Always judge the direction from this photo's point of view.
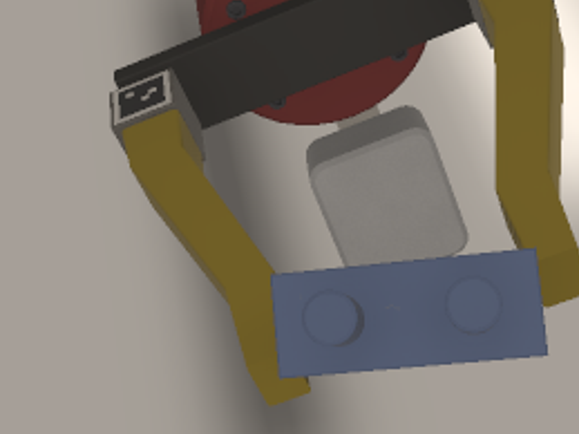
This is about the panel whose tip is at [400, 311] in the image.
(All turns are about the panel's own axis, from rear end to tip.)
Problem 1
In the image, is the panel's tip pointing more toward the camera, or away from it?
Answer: Toward
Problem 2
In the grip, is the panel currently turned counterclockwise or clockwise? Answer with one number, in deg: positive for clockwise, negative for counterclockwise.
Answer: 15
